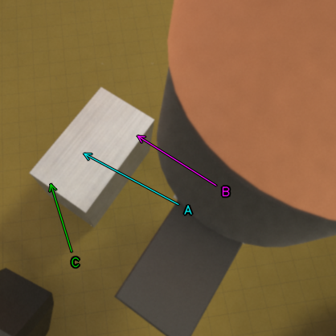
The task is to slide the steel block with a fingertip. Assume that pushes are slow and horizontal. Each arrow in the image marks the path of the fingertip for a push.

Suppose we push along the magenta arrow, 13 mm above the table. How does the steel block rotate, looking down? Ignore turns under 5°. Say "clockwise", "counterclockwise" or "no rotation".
counterclockwise
